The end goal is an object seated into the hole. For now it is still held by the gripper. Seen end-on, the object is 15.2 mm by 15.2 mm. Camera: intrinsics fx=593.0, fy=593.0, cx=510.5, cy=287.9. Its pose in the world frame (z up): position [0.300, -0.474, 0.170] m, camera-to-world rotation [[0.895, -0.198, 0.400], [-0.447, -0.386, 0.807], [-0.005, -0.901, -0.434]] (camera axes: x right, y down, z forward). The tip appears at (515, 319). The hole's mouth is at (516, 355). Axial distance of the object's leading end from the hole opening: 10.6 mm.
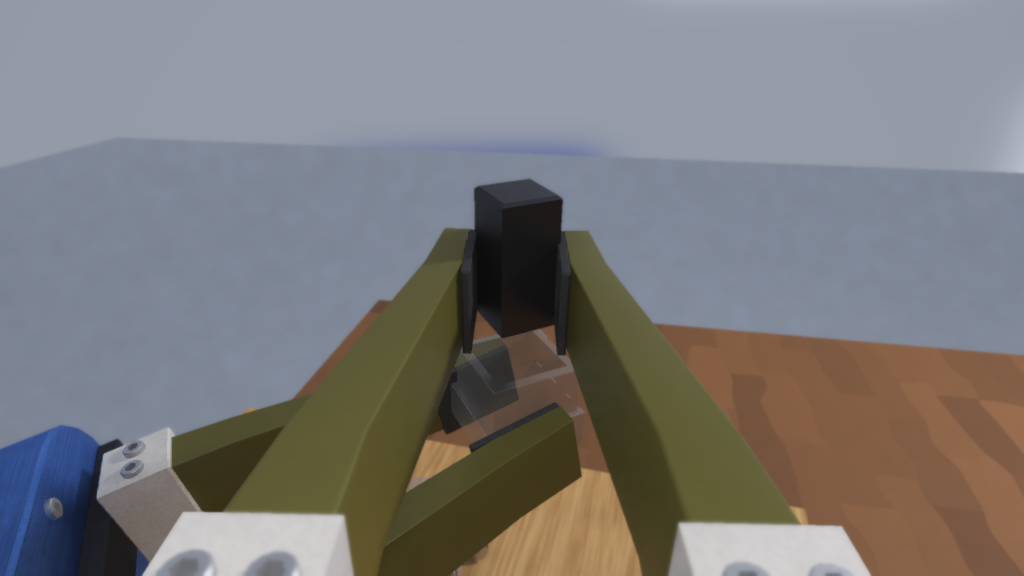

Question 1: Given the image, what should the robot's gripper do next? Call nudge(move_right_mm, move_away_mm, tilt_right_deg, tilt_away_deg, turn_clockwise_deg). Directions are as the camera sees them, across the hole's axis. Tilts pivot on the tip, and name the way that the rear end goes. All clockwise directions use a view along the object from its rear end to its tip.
nudge(0.4, -0.8, 0, 0, 0)
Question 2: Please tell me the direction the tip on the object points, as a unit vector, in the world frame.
[0.00, 0.04, -1.00]
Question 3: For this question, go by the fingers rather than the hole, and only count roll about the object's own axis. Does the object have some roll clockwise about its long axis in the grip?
no
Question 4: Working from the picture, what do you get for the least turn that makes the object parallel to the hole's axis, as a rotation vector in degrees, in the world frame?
[0, 0, 0]
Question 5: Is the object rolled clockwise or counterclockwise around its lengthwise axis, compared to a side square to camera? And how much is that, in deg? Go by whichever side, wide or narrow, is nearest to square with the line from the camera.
27° counterclockwise
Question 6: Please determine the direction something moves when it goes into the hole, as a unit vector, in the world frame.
[0.00, 0.03, -1.00]
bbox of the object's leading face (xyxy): [480, 301, 551, 338]
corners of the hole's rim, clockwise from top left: (467, 345), (531, 329), (567, 365), (498, 385)
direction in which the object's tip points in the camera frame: [-0.01, 0.89, 0.46]
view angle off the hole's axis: 56°
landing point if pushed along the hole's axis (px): (514, 353)
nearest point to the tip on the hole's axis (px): (516, 320)
